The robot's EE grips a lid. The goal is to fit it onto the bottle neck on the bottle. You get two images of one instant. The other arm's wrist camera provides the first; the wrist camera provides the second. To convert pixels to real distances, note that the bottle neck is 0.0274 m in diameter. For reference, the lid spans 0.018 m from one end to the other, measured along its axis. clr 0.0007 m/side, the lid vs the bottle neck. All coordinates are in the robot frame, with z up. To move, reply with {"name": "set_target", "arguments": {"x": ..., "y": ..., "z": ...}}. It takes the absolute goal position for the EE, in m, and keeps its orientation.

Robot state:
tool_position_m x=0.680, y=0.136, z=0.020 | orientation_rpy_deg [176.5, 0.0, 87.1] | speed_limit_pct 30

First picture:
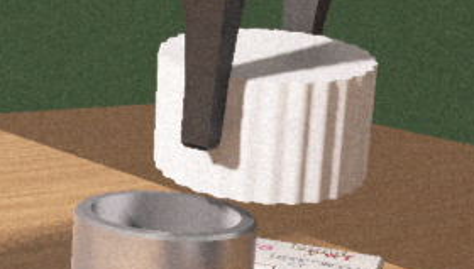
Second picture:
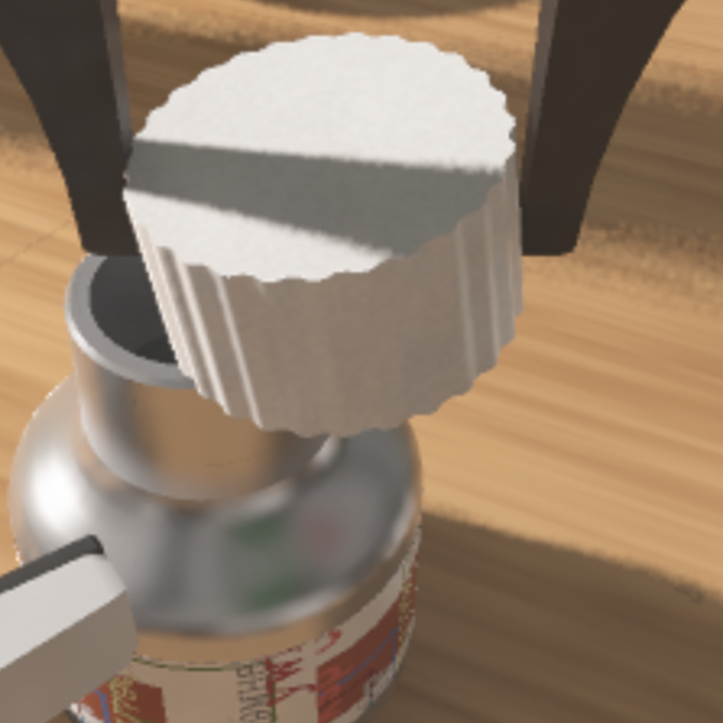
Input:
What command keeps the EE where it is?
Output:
{"name": "set_target", "arguments": {"x": 0.680, "y": 0.136, "z": 0.020}}
